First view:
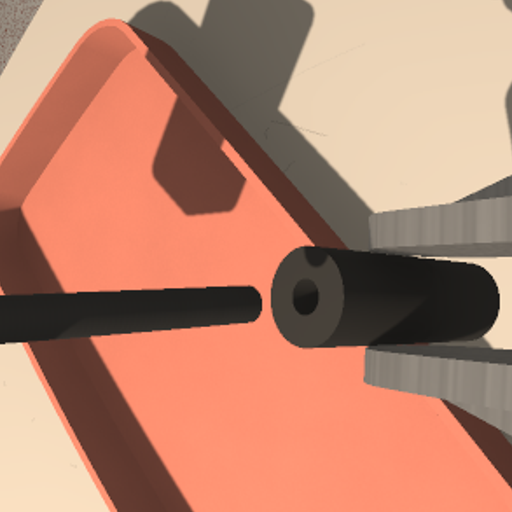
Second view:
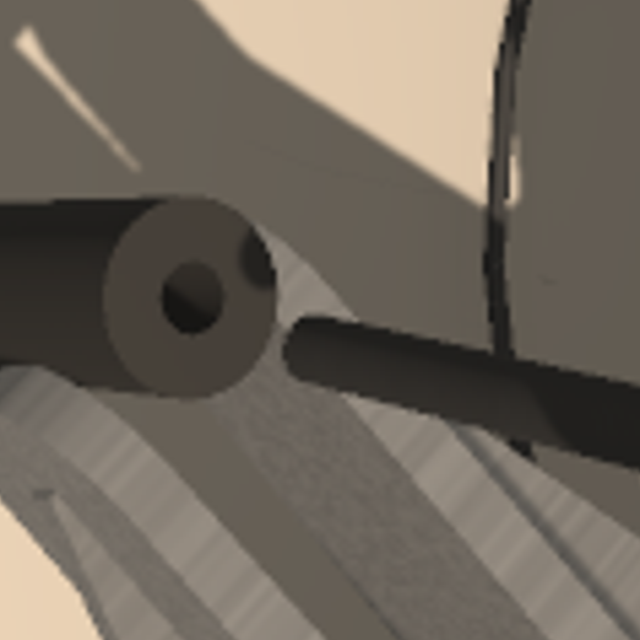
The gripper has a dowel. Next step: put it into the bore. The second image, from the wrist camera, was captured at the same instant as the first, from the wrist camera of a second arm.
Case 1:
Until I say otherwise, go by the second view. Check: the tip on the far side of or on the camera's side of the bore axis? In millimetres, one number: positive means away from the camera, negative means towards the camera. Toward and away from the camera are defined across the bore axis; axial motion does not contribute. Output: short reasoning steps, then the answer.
The second view: tip at (312, 348), bore at (192, 298)
The first view: tip at (249, 303), bore at (305, 296)
Let g be the gap along the axis, d the offset away from the second view's camera, and s the offset downward in the second view
s ≈ 2.8 mm
In the second view it looks 7.5 mm out along the axis: 0.52 g + 0.85 d - 0.02 s = 7.5
In the first view it looks 6.5 mm out along the axis: 0.7 g - 0.5 d - 0.5 s = 6.5
Solving: g = 12.3 mm, d = 1.4 mm
=> 1.4
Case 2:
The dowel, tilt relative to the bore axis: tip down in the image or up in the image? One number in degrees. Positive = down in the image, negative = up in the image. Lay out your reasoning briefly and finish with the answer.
Tip at (312, 348)
20 mm back along its center line: (518, 398)
If it were straight, that would be at (520, 364)
The difference has a component of 33.9 px down in the image
At about 18.18 px/mm, that's 33.9 / 18.18 = 1.9 mm
Its rear end leans asin(1.9 / 20) = 5° that way, so its tip points up in the image
=> -5
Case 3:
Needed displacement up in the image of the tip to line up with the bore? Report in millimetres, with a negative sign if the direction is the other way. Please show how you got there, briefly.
Tip at (312, 348), bore at (192, 298)
Gap along the axis ≈ 12.2 mm
Pushed straight in, it lands at (207, 340)
Its miss has a component of 41.6 px down in the image
Scale that way ≈ 15.07 px/mm
Offset = 41.6 / 15.07 = 2.8 mm
=> 2.8
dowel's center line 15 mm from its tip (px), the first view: (145, 310)
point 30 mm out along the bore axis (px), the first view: (103, 289)
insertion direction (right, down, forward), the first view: [0.74, 0.04, 0.67]
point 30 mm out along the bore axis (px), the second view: (480, 311)
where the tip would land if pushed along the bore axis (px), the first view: (321, 305)
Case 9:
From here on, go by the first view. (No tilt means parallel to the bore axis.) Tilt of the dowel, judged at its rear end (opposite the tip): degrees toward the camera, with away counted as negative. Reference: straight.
4°
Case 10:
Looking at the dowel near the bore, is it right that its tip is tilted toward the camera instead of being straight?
No
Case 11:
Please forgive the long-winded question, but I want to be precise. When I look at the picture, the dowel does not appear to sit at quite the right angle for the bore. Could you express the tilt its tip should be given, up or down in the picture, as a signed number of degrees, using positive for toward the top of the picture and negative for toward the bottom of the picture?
-4°
